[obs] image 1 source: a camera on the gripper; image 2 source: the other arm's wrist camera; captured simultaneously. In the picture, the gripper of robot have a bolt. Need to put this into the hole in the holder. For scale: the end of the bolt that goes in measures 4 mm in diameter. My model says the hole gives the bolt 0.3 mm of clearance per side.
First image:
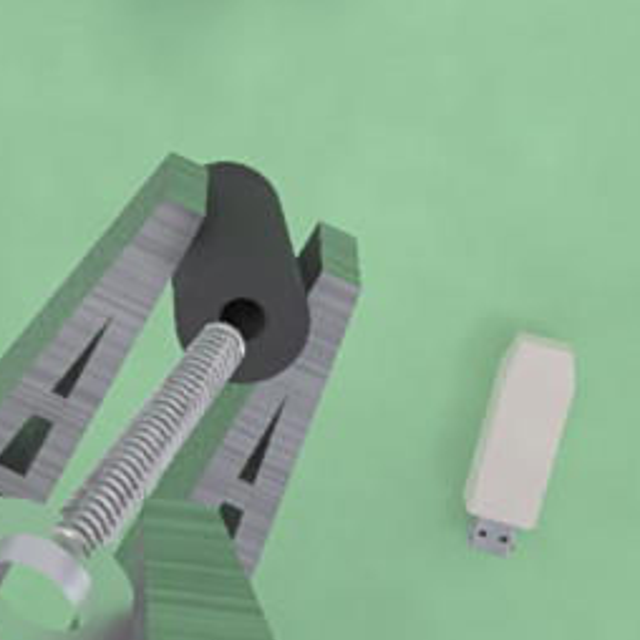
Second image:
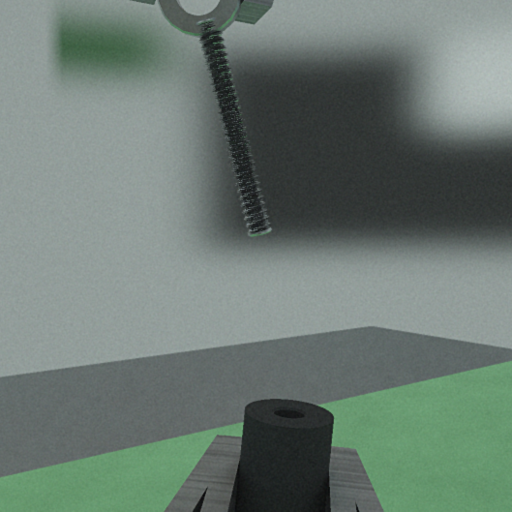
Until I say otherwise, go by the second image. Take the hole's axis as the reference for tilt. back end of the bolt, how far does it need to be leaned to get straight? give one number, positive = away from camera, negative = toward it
+8°
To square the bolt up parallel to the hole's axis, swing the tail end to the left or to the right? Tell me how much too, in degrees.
19° right
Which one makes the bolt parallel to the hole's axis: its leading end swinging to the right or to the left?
Left
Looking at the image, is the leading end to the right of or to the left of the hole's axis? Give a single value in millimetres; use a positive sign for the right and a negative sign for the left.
-7.1
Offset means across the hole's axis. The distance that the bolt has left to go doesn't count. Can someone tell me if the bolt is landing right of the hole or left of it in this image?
It's landing left of it.
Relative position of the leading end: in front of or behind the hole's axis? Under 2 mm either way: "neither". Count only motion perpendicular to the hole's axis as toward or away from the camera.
Behind
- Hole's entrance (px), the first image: [242, 320]
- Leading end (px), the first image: [222, 344]
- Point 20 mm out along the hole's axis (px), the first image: [259, 418]
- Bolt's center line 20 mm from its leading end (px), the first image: [137, 457]
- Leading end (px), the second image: [260, 233]
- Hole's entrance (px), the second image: [289, 412]
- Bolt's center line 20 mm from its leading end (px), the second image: [229, 110]
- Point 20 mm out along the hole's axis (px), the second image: [302, 278]
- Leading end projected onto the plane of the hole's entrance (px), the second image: [244, 394]
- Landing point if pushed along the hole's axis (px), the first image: [206, 228]
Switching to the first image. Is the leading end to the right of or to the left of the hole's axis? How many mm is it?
2.1 mm left
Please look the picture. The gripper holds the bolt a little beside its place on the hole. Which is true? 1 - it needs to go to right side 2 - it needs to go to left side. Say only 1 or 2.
1
